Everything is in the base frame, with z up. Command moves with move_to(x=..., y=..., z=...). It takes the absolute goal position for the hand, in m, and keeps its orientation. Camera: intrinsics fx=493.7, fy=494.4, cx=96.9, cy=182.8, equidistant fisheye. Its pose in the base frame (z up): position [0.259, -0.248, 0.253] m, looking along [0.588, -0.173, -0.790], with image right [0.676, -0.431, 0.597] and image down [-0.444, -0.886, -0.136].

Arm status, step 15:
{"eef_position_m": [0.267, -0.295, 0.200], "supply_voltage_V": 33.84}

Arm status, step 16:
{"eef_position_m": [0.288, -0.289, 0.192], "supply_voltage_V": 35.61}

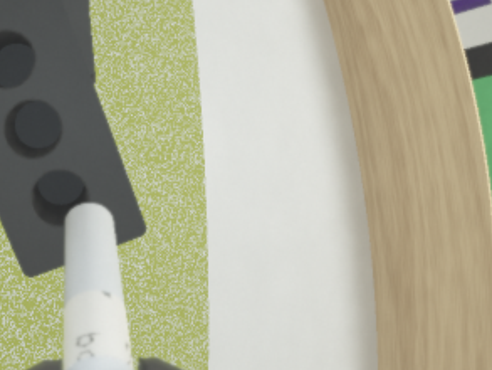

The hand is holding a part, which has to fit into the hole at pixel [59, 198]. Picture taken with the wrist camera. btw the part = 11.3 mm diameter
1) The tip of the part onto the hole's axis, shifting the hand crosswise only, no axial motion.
move_to(x=0.284, y=-0.283, z=0.189)
